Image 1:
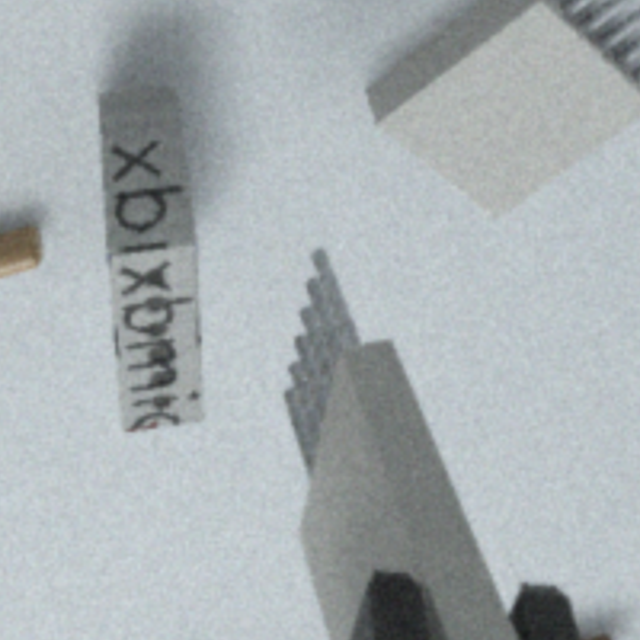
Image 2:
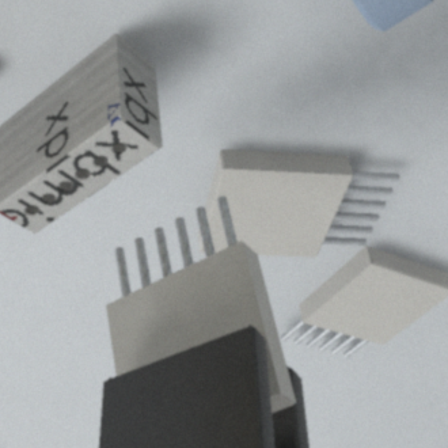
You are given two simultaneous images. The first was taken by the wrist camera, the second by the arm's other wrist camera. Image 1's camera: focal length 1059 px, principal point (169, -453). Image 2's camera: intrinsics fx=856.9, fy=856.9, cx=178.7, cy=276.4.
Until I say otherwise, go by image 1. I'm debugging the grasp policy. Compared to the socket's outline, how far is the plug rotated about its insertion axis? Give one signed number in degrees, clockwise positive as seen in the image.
9°
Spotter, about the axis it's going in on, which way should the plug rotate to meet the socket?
Counterclockwise
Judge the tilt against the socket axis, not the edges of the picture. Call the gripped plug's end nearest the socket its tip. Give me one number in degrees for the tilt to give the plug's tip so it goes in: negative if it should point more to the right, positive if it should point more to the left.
-7°
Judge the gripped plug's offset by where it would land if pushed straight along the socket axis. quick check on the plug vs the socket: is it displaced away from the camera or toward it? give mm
toward the camera, 4.6 mm
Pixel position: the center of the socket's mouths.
(158, 342)
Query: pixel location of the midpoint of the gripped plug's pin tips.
(303, 325)
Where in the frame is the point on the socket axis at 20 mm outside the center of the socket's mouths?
(184, 616)
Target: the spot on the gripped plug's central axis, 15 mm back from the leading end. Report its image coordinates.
(371, 520)
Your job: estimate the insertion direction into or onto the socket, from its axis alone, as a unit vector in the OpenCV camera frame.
[-0.11, -0.35, 0.93]
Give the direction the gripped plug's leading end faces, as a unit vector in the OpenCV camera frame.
[-0.23, -0.33, 0.92]
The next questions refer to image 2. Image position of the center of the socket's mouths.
(74, 180)
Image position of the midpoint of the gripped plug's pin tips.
(169, 225)
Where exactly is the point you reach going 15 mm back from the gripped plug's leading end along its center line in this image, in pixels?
(187, 315)
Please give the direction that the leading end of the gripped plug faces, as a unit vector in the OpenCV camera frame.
[-0.17, -0.84, 0.51]
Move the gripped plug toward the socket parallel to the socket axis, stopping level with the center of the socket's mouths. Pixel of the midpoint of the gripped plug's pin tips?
(167, 204)
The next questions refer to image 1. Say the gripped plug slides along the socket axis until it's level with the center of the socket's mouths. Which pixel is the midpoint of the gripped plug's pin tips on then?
(293, 281)
